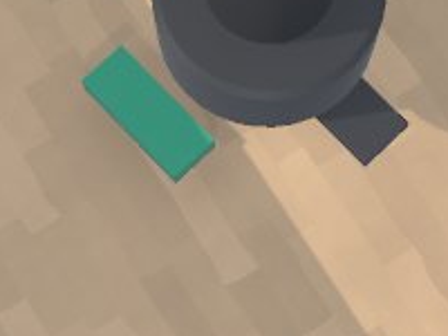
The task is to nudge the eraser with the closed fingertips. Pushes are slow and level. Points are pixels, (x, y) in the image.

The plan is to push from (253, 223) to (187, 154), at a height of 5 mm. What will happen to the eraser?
It slides along with almost no turn.
